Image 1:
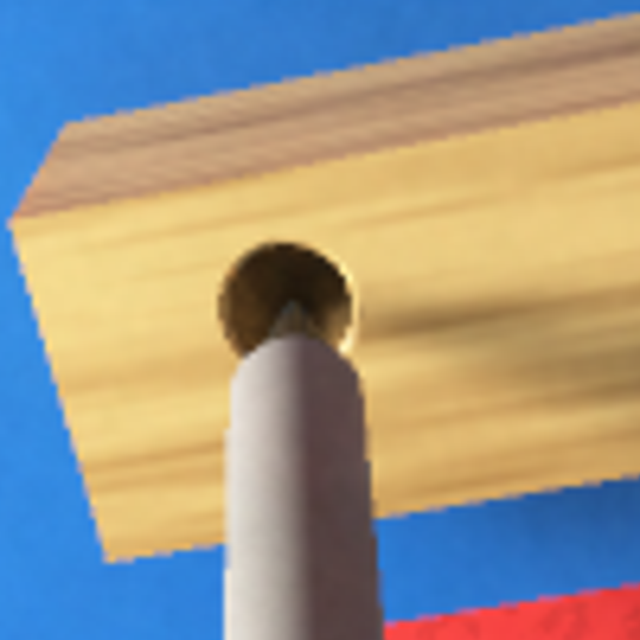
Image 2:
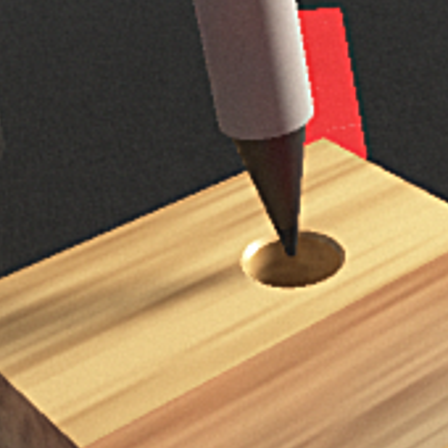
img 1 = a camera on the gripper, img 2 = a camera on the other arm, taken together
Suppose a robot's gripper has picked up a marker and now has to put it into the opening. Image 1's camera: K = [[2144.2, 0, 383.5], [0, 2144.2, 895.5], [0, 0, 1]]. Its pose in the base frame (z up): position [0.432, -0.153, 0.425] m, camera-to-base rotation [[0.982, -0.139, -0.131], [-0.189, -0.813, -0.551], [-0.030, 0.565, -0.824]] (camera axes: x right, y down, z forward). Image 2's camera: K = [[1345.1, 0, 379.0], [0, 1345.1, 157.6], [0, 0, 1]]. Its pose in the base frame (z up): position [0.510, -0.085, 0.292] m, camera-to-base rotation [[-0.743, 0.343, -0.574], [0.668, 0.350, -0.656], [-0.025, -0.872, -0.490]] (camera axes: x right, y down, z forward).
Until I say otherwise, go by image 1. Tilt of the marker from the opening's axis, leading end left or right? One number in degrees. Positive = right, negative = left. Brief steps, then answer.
Leading end at (293, 307)
50 mm back along its center line: (300, 500)
If it were straight, that would be at (262, 470)
The difference has a component of 42.8 px right
At about 9.63 px/mm, that's 42.8 / 9.63 = 4.4 mm
Its back end leans asin(4.4 / 50) = 5° that way, so its leading end points left
=> -5
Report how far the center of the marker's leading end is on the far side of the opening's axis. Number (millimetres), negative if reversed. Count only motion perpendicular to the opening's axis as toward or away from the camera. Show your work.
Image 1: leading end at (293, 307), opening at (289, 309)
Image 2: leading end at (291, 254), opening at (293, 258)
Let g be the gap along the axis, d the offset away from image 1's camera, and s the offset to the right in image 1
s ≈ 0.5 mm
In image 1 it looks -0.4 mm out along the axis: 0.34 g + 0.94 d = -0.4
In image 2 it looks 0.6 mm out along the axis: 0.84 g + 0.53 d - 0.13 s = 0.6
Solving: g = 1.4 mm, d = -0.9 mm
=> -0.9
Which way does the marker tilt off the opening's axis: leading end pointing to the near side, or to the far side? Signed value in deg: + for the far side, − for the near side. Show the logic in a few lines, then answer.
If it were straight, the marker would be seen about 20° from end-on
It's seen about 23° from end-on
Its back end leans 23 - 20 = 3° to the far side, so its leading end points to the near side
=> -3
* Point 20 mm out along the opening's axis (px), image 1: (277, 368)
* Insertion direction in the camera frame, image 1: [0.03, -0.57, 0.82]
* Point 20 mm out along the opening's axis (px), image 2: (286, 155)
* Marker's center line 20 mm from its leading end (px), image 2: (272, 150)
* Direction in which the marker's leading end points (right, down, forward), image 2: [0.12, 0.87, 0.47]
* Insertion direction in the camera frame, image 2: [0.02, 0.87, 0.49]
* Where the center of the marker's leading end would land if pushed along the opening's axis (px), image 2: (292, 261)
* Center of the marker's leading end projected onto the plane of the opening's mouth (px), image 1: (294, 303)
